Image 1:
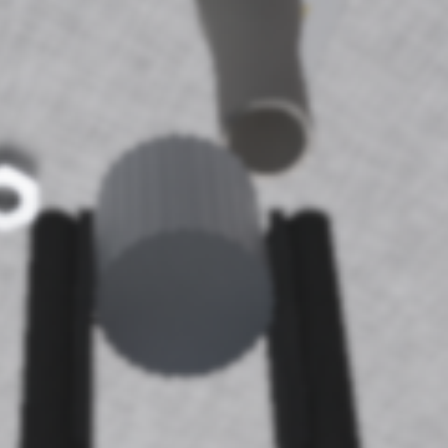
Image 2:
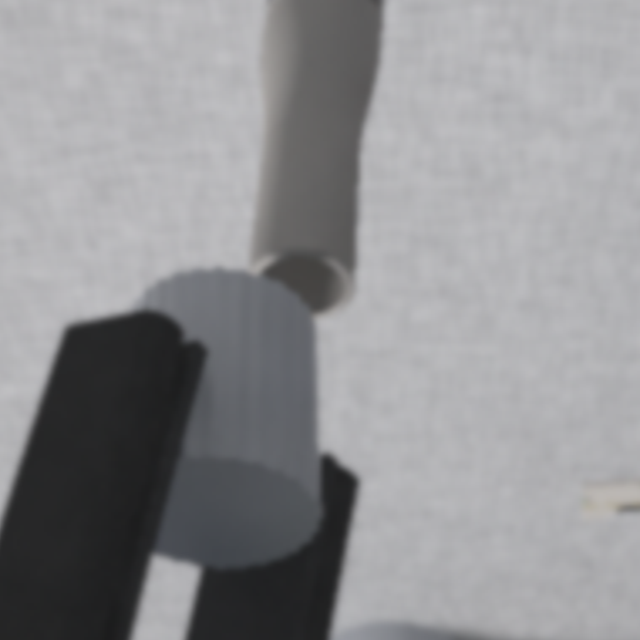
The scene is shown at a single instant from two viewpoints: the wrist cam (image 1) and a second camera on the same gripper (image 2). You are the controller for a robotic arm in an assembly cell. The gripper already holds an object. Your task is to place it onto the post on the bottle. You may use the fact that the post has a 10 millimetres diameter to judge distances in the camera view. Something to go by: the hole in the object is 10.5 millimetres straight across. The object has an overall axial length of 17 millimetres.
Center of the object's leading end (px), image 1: (176, 206)
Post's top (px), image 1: (267, 141)
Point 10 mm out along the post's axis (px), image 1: (274, 192)
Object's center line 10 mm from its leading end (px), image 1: (180, 260)
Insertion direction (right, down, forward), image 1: [0.03, -0.53, 0.85]
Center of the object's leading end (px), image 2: (221, 331)
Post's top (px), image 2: (300, 287)
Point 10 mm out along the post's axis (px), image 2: (295, 374)
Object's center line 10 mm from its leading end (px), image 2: (217, 432)
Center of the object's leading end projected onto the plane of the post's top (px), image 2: (234, 227)
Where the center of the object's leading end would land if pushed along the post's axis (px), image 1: (175, 145)
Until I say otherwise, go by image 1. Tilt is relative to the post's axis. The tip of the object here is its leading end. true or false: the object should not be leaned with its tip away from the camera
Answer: true
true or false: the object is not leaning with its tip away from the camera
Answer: false
